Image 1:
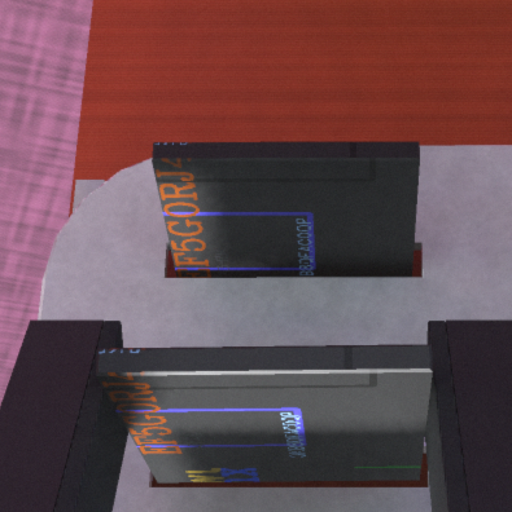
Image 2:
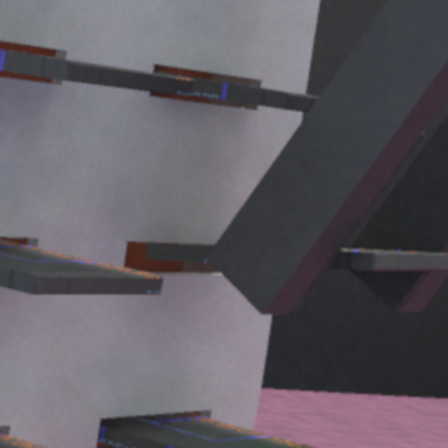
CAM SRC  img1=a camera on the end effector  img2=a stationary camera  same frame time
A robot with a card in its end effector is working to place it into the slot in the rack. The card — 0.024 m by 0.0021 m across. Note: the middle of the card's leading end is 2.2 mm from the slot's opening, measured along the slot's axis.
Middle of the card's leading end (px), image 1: (288,470)
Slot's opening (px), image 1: (289,466)
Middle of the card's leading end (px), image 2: (196,251)
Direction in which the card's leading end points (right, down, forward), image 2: [-0.79, 0.02, 0.61]
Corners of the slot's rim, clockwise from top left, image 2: (127,241), (236,244), (232,275), (122,273)

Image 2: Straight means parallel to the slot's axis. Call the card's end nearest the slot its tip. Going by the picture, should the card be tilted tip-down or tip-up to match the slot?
tip-up

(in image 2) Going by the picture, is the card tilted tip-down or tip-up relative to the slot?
tip-down
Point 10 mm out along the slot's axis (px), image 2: (246,273)
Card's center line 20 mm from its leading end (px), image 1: (274,407)
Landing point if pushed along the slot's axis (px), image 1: (289,479)
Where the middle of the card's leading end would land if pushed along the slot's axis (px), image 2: (182,248)
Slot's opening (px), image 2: (181,258)
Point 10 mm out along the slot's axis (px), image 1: (284,422)
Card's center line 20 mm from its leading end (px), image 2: (333,257)

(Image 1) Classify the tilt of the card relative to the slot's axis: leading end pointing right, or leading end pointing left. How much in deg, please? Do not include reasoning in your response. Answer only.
2° right

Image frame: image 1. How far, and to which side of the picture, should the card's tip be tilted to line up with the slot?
2° to the left
